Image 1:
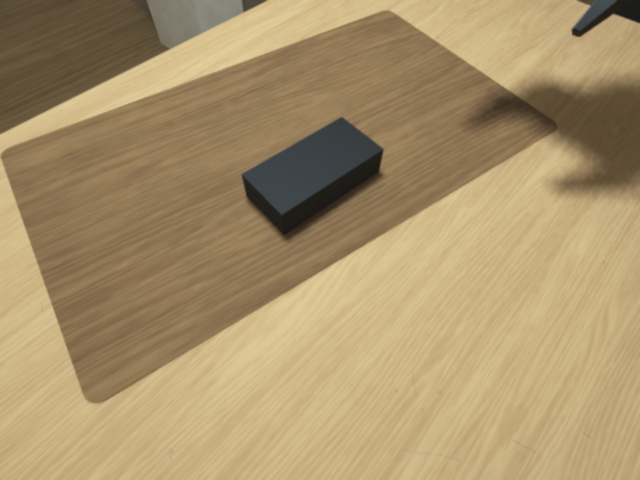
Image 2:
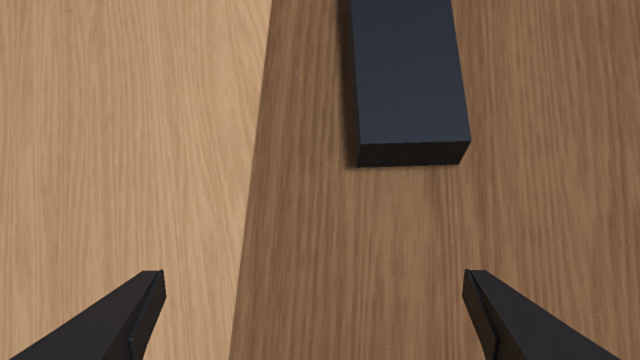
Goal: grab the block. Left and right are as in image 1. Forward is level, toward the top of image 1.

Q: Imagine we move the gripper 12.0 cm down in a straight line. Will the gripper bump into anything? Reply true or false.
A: false
